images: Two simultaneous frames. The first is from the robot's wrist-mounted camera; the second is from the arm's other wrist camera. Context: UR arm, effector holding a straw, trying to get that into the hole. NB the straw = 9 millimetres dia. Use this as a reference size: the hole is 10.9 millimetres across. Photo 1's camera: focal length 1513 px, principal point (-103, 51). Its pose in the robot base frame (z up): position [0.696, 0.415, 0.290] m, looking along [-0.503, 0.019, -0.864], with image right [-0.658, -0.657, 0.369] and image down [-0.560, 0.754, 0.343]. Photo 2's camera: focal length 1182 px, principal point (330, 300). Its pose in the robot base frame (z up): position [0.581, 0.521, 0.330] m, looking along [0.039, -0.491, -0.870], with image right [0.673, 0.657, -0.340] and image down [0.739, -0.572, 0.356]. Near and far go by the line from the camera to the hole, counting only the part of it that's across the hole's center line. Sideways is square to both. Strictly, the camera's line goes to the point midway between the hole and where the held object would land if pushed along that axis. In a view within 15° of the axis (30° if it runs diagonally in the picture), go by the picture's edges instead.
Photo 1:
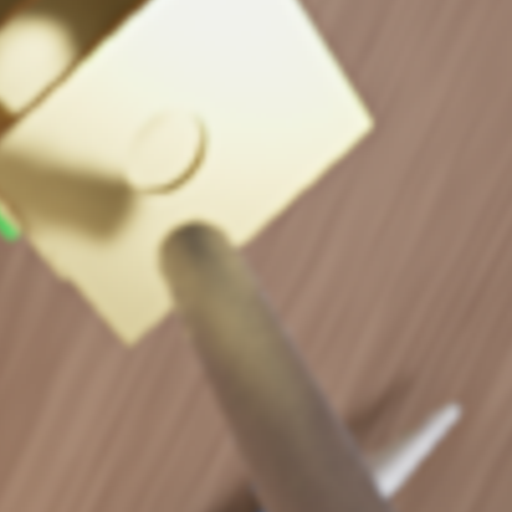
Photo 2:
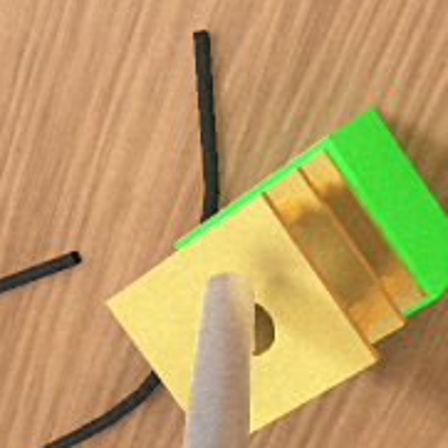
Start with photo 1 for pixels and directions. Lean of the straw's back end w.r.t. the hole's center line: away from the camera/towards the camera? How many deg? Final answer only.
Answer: Towards, 22 degrees
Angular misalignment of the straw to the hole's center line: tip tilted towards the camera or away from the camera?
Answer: Away
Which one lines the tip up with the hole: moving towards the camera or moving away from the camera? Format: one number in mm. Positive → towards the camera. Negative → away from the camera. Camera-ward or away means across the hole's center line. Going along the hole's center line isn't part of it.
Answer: 5.8
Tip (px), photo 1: (195, 256)
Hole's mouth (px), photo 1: (167, 152)
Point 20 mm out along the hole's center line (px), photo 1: (269, 230)
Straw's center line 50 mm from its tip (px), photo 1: (315, 488)
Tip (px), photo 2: (228, 296)
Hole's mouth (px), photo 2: (246, 328)
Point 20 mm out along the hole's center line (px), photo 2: (196, 375)
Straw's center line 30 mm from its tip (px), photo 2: (219, 399)
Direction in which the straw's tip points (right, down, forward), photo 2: [-0.03, -0.50, 0.87]
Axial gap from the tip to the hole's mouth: 8.0 mm
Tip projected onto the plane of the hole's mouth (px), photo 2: (247, 279)
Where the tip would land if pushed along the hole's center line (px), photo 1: (158, 224)
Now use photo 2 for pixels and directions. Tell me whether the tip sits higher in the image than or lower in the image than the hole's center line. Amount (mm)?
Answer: Higher, 6.1 mm
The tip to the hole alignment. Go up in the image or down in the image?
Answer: Down
